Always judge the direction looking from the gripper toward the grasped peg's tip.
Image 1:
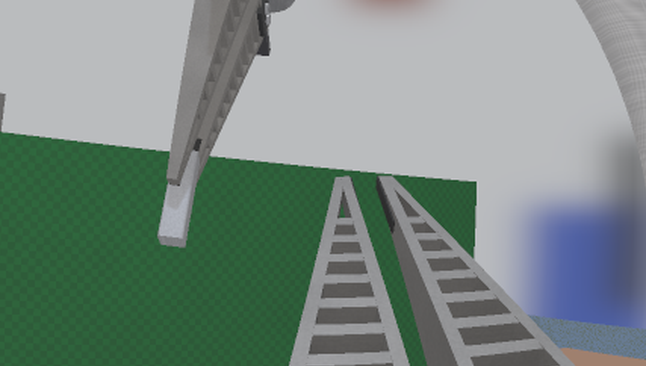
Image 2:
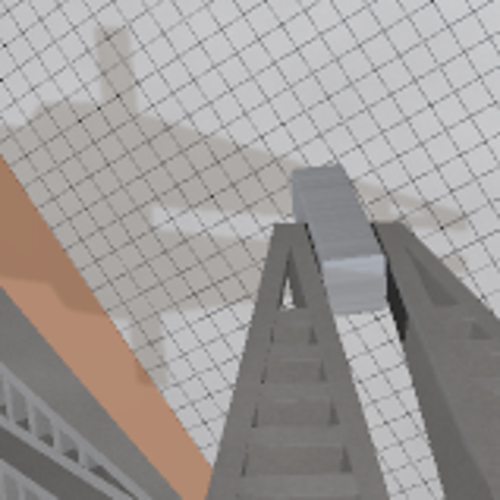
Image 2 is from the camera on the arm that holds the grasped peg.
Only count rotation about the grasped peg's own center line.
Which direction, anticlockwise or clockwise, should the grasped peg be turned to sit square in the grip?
Clockwise
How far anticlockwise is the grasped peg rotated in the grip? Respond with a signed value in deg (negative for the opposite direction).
6
